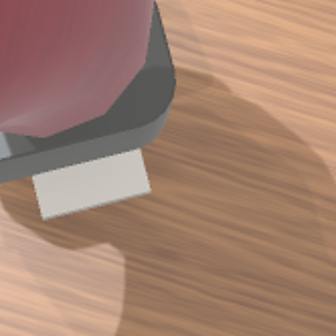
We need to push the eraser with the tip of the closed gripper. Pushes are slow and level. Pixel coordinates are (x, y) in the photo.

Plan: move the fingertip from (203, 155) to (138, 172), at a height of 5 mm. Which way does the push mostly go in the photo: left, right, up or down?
left

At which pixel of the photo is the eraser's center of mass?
(91, 184)

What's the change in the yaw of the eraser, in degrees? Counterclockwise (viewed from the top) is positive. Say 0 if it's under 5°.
0
